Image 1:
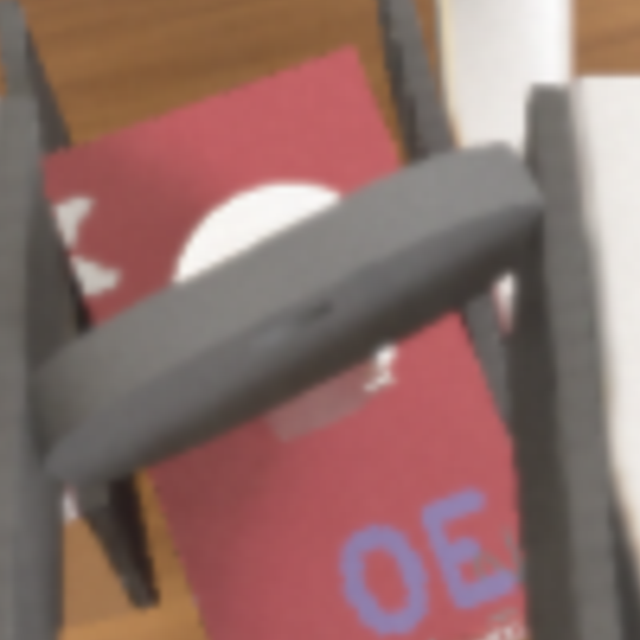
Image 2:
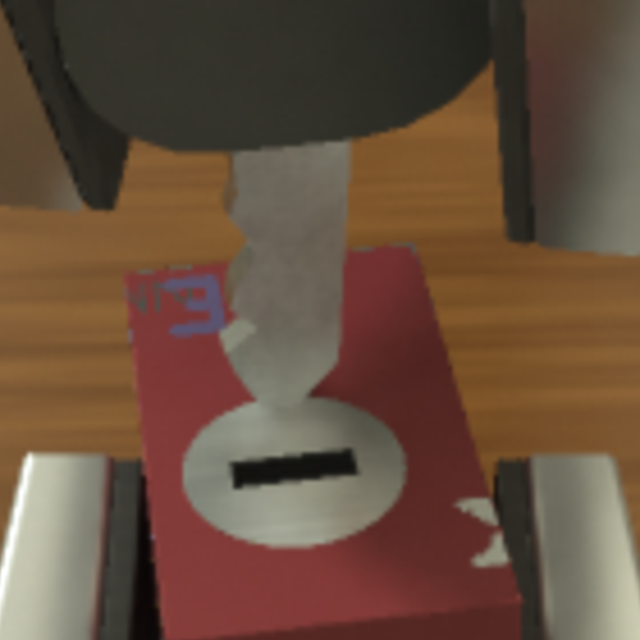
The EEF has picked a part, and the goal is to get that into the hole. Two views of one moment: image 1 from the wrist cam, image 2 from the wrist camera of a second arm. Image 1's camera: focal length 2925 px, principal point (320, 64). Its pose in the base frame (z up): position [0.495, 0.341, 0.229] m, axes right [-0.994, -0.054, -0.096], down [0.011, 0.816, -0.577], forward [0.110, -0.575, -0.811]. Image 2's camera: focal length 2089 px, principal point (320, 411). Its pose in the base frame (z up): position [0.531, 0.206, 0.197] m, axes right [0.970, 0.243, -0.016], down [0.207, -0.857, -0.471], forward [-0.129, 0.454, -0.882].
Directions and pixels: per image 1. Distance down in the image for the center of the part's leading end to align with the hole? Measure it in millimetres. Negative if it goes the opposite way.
-5.8

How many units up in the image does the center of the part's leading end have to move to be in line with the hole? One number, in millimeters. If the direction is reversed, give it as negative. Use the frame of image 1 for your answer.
5.8
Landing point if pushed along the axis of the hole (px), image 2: (276, 399)
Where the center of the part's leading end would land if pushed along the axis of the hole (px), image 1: (334, 402)

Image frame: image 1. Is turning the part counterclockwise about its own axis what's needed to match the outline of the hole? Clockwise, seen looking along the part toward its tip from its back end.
No

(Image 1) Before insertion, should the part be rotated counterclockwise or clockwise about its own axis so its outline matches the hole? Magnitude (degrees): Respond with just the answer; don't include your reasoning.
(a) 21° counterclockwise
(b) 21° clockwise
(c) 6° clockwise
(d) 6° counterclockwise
c
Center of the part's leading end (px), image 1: (334, 401)

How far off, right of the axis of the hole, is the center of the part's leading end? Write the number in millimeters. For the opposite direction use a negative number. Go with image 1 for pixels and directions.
2.4
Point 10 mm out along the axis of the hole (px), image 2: (287, 333)
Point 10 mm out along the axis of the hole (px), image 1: (286, 264)
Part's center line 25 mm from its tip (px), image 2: (287, 28)
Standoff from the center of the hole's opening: 0.2 mm
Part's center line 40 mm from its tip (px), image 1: (271, 289)
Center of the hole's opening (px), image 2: (293, 468)
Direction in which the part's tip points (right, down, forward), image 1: [0.07, 0.23, 0.97]
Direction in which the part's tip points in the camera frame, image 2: [-0.04, 0.77, 0.64]

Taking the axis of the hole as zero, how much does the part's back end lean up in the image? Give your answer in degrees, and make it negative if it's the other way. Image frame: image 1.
-1

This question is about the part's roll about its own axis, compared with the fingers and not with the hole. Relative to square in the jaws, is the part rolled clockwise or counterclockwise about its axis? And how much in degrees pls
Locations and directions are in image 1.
Counterclockwise, 26°

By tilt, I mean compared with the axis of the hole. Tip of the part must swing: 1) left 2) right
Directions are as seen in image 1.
1

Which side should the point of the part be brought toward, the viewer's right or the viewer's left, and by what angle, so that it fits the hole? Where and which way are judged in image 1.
The viewer's left, 3°
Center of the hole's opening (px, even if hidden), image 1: (290, 298)
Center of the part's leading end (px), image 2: (276, 396)
